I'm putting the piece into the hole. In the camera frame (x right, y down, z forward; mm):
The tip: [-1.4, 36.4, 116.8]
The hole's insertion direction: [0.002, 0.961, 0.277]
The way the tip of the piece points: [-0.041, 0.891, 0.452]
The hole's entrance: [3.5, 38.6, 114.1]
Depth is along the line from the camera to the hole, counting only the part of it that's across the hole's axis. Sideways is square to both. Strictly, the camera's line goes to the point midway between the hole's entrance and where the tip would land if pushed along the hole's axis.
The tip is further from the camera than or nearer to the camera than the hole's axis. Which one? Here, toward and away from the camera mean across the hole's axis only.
further
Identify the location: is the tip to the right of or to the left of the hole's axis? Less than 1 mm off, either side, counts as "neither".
left
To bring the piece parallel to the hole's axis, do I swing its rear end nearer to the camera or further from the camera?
further
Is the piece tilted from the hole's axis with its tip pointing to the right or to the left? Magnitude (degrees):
left, 3°
